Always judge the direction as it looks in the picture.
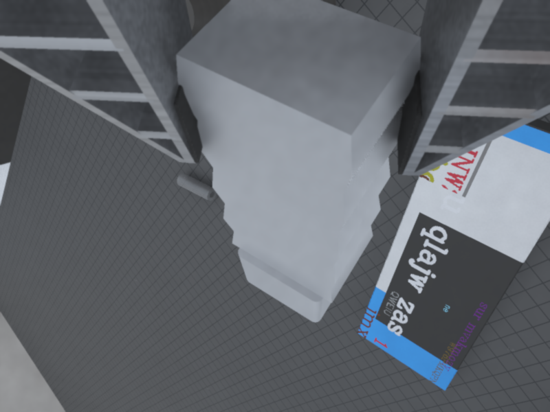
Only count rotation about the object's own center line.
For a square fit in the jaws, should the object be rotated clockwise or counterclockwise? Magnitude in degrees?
Counterclockwise, 27°
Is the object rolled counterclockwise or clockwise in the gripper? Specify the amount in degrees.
Clockwise, 27°
